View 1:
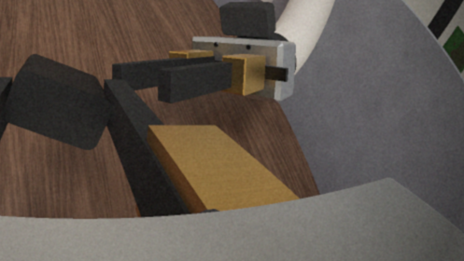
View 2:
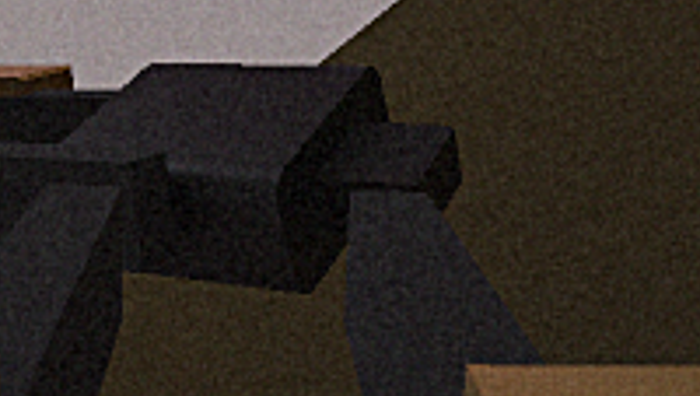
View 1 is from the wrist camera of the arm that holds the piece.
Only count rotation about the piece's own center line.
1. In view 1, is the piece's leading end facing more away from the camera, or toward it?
Away
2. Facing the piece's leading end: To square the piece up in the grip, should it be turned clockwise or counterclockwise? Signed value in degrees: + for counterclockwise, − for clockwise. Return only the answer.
-20
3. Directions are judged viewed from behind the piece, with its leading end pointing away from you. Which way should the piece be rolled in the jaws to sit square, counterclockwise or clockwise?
Counterclockwise
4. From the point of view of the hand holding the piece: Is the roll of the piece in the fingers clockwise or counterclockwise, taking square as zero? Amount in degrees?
20° clockwise
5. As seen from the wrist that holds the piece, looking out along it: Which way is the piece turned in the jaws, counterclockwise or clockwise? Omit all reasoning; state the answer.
Clockwise
